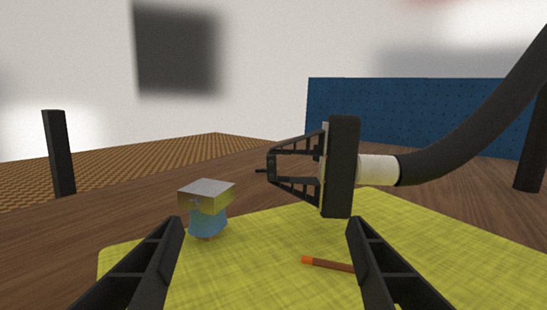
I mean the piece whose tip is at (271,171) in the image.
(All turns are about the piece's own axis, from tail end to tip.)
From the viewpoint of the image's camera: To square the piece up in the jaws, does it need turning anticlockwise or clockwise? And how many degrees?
Clockwise, 4.7°
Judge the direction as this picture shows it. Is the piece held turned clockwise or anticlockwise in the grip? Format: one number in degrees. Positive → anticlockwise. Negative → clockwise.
4.7
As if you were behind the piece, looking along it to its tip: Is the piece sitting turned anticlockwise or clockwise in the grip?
Clockwise
